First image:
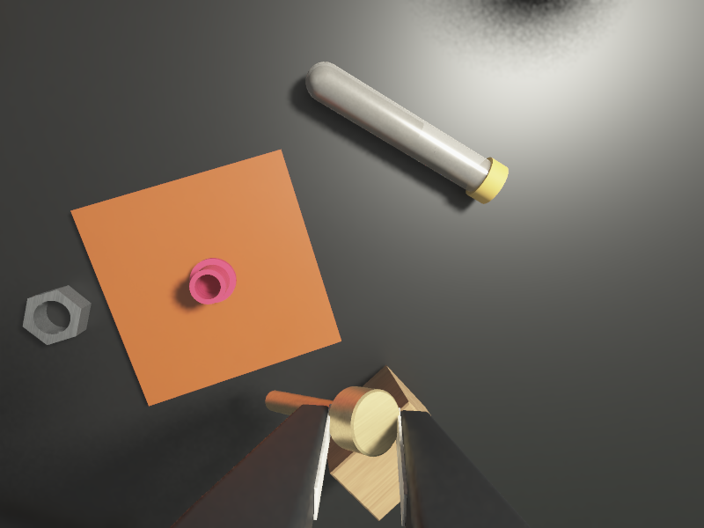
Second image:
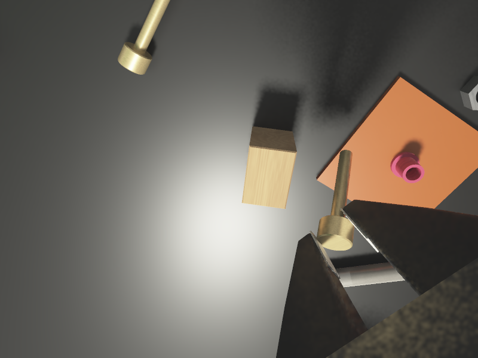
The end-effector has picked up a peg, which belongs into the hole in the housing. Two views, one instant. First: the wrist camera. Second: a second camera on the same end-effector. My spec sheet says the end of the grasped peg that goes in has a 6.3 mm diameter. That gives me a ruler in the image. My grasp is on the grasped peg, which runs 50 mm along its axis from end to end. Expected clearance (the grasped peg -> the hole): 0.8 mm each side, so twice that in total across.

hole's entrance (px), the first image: (207, 286)
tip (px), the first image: (274, 400)
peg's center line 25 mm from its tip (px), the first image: (317, 410)
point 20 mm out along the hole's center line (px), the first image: (196, 300)
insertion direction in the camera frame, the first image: [-0.14, -0.13, 0.98]
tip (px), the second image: (346, 153)
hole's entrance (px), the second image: (413, 173)
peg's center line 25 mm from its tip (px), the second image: (340, 194)
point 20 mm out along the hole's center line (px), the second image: (430, 191)
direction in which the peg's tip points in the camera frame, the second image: [0.28, -0.80, 0.53]
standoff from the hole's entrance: 7 mm
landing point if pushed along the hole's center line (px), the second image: (343, 149)
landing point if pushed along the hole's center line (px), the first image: (274, 392)

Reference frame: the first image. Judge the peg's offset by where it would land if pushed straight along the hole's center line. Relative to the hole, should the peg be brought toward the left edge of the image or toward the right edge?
It should be brought toward the left edge.

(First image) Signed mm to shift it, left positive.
29 mm

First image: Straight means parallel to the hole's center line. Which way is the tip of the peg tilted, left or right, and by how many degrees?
Left, 23.7 degrees

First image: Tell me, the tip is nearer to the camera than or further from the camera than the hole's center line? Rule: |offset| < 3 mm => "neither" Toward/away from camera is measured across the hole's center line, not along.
further

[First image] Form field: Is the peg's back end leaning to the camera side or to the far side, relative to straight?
The back end leans 23.2° to the camera side.

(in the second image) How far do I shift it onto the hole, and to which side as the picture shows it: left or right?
39 mm to the right
